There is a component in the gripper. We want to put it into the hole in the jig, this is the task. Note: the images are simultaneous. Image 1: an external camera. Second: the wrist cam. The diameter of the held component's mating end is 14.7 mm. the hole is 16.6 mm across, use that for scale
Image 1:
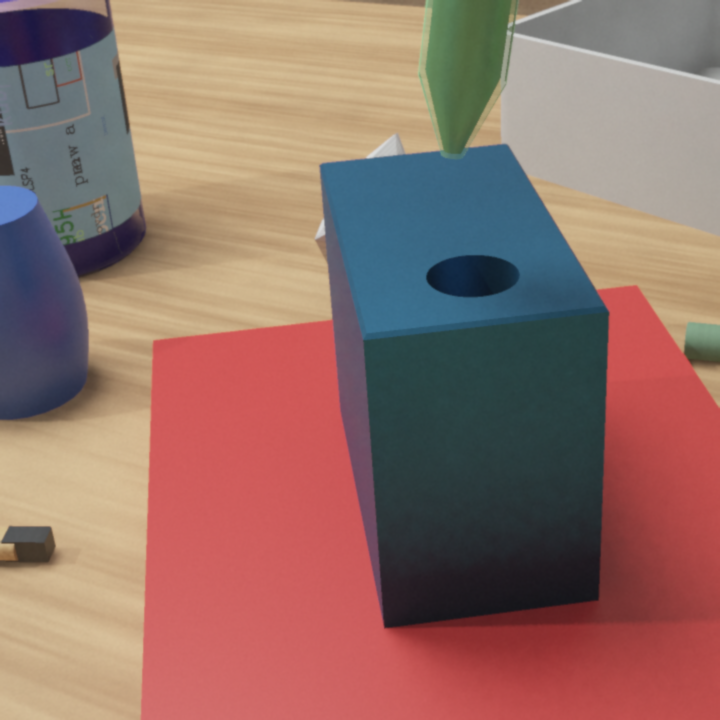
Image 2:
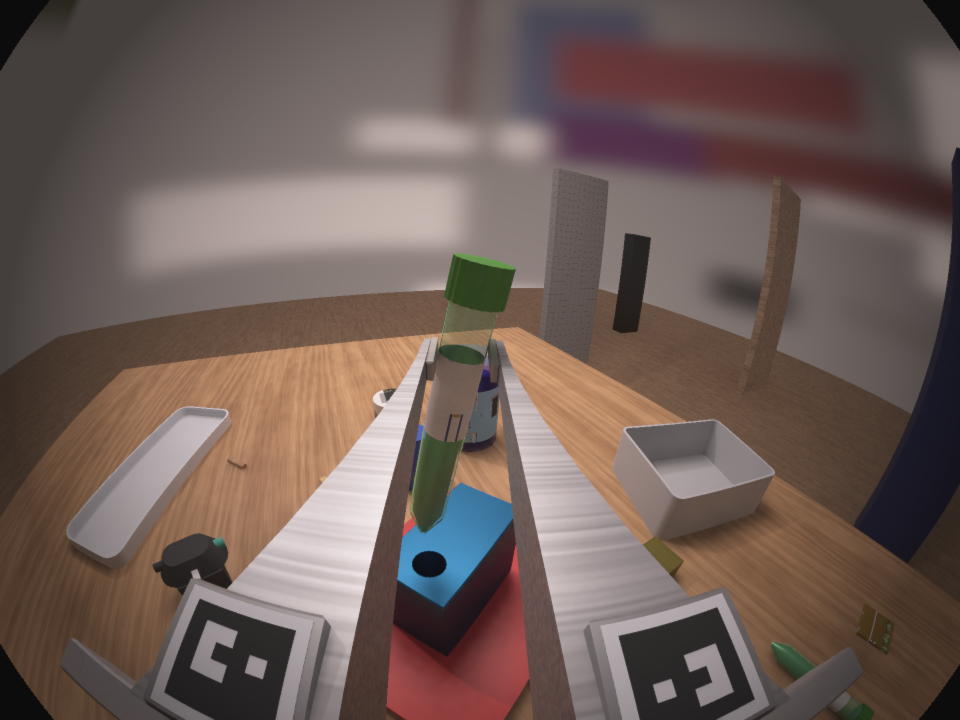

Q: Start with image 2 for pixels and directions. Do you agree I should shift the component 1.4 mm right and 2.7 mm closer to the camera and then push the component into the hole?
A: No. Tilt the component's top 10° left and 3° farther from the camera, pivoting on its tip. Then make that move, and slide it straight in.
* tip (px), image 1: (452, 156)
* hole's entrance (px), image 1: (472, 275)
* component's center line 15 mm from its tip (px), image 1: (463, 67)
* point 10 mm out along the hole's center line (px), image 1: (471, 224)
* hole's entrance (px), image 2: (429, 563)
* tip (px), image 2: (423, 530)
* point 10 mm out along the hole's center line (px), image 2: (428, 551)
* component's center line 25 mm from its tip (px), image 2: (431, 492)
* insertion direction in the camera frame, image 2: [-0.06, 0.93, 0.35]
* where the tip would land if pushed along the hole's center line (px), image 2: (425, 559)
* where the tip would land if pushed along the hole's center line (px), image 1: (455, 274)
